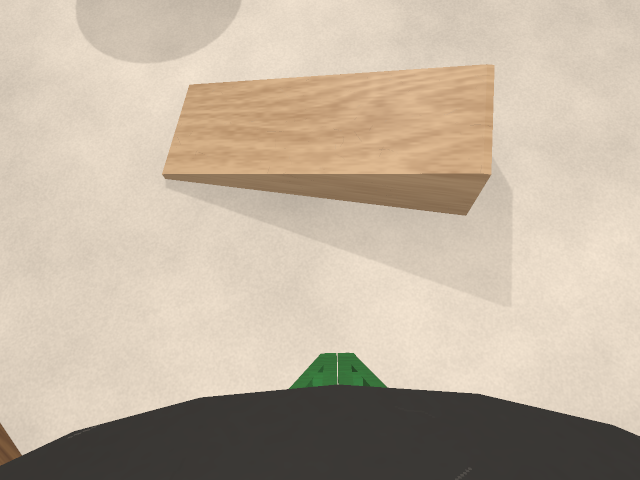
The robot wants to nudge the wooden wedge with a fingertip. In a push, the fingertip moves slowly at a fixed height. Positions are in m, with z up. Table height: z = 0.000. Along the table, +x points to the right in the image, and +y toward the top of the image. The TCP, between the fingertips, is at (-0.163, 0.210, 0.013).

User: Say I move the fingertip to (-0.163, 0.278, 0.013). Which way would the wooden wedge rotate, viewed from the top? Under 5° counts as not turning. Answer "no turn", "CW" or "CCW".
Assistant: CW

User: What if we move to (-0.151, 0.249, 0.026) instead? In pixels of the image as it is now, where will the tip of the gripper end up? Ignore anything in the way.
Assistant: (386, 201)

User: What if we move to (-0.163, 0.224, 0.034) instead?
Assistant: (336, 294)

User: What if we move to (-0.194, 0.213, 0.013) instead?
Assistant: (208, 363)

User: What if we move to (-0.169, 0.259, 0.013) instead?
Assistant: (313, 188)

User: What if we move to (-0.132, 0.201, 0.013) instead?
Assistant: (474, 415)
